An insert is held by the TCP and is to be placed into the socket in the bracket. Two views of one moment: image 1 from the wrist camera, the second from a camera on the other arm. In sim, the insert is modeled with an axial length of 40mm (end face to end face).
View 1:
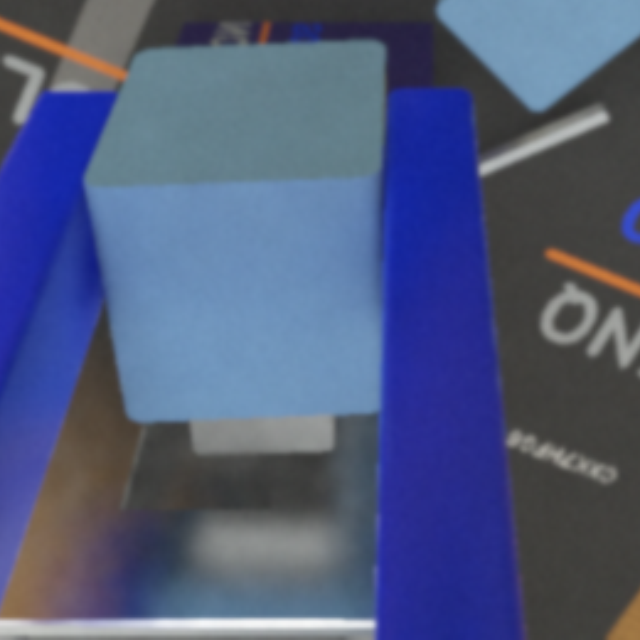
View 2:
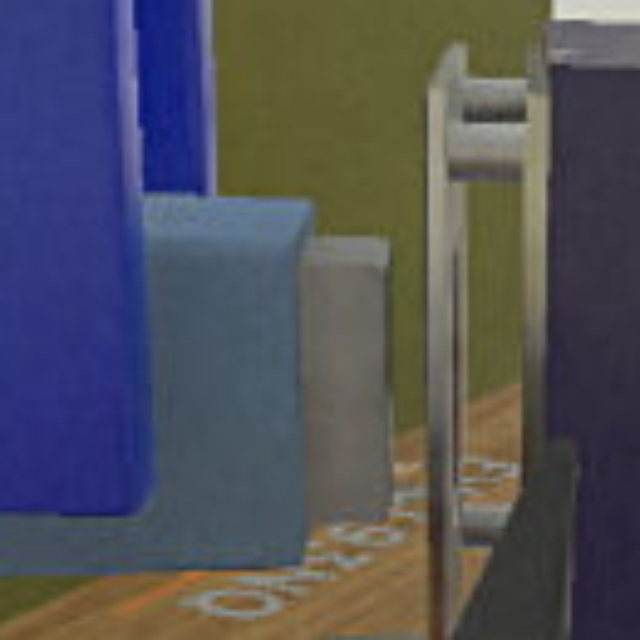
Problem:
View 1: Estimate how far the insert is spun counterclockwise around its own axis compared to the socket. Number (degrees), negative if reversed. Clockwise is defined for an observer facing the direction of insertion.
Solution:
1

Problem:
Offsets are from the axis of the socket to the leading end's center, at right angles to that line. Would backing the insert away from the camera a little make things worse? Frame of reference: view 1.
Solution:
Yes

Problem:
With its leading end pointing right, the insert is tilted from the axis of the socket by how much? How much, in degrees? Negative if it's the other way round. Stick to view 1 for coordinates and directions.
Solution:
2

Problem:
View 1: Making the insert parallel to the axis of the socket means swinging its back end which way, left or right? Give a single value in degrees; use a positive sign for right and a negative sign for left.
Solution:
2
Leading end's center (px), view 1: (274, 383)
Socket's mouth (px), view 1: (211, 428)
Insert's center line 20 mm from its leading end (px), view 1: (261, 249)
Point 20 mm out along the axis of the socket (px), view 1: (202, 296)
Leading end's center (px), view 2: (390, 378)
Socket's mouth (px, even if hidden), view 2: (437, 377)
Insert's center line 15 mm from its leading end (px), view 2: (241, 376)
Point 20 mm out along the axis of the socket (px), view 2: (231, 372)
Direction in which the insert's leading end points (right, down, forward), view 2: [0.99, 0.00, 0.13]
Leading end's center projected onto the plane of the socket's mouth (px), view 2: (441, 379)
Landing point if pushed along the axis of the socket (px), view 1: (275, 416)
